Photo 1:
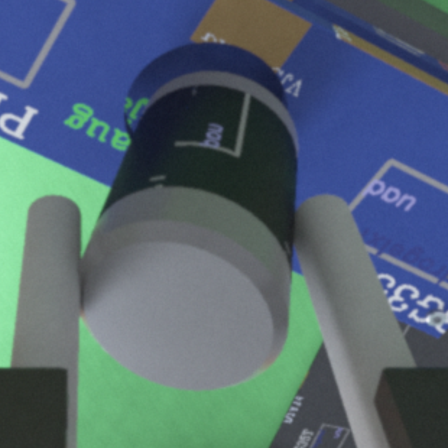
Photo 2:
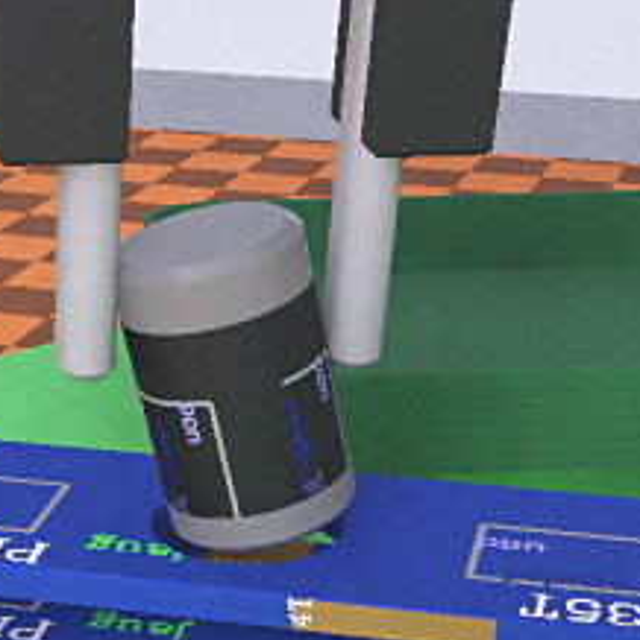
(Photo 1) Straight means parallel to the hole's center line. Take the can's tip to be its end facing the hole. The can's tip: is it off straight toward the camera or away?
Away, by 3°.

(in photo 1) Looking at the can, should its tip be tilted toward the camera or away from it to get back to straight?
toward

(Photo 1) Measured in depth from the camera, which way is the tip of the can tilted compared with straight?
Away from the camera

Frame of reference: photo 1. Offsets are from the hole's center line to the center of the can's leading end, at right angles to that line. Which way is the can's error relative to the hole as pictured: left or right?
Right

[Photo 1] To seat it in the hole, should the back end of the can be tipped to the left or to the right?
right

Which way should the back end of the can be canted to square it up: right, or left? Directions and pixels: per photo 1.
It should be canted right.

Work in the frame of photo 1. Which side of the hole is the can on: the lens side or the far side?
the far side

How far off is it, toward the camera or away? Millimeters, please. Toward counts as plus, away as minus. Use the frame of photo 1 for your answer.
-3.5 mm

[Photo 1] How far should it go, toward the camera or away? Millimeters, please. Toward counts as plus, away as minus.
+3.5 mm
